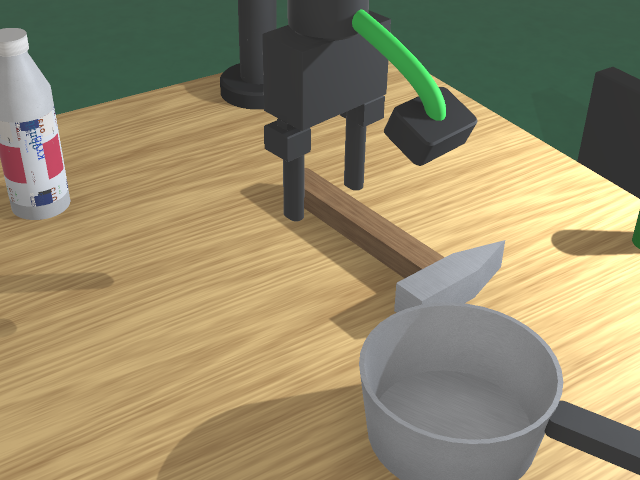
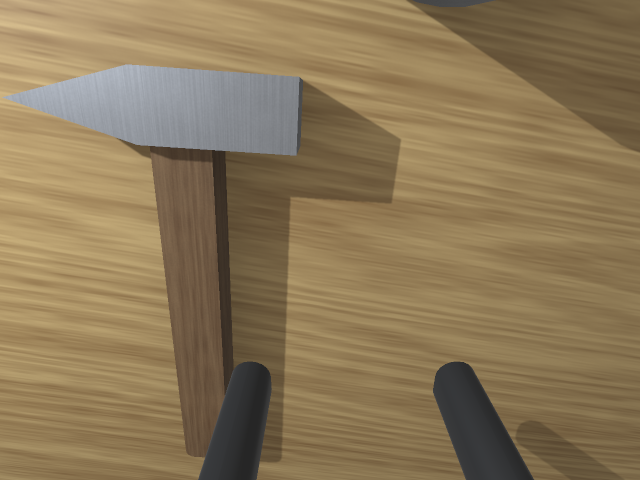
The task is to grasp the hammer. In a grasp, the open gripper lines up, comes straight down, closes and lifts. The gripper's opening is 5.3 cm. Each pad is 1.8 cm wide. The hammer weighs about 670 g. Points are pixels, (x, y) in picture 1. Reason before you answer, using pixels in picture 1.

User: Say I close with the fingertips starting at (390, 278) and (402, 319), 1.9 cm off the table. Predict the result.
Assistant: Way in: clear.
The fingers overlap it by 1.1 cm from their tips.
They meet a corner or a slope.
That's too steep for friction to hold.
Answer: It slips out as the fingers close.
